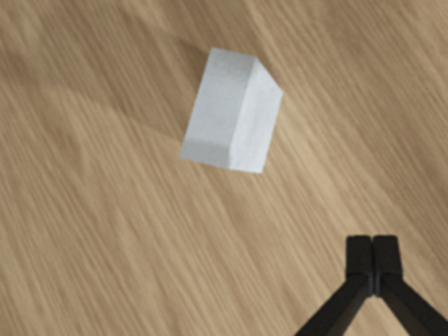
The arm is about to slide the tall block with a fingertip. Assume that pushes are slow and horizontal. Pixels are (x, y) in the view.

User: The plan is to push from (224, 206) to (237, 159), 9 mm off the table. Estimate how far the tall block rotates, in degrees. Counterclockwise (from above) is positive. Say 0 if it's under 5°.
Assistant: 0
